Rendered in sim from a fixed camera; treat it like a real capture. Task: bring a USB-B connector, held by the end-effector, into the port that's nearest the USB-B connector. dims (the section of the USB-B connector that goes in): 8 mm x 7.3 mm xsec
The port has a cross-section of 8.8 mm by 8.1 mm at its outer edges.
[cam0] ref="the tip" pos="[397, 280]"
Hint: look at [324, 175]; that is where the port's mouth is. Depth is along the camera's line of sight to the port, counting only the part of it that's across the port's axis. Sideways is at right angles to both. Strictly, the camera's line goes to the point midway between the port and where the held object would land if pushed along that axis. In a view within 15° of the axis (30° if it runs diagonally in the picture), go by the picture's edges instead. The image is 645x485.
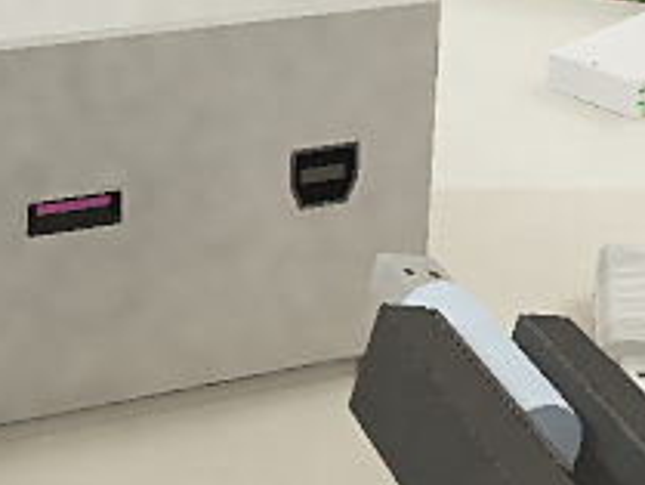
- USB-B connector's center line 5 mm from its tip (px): [411, 296]
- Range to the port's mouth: 35.7 cm
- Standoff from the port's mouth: 33 mm
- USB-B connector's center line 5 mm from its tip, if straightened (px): [411, 296]
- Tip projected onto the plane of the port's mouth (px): [312, 178]

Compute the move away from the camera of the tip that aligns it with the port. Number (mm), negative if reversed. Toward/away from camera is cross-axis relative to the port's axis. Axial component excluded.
1

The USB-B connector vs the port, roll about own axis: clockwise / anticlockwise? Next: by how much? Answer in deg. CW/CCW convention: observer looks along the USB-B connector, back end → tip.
15° clockwise

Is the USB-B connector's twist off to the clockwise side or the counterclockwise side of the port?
clockwise
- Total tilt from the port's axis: 0°
